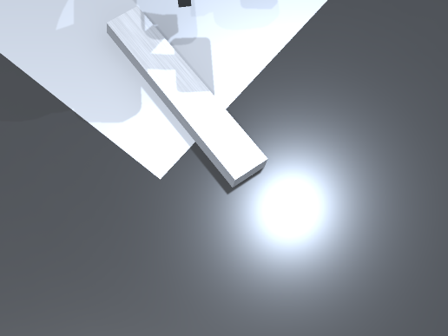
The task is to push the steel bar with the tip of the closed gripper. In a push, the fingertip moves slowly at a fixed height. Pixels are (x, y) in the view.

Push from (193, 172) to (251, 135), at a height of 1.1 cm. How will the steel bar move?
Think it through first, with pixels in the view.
In the view, it goes mostly right.
The center of mass is at (182, 91).
The push's line passes below the center of mass.
Pushing right, below the center of mass, turns it counterclockwise.
Answer: It slides, and turns counterclockwise by about 25° (seen from above).
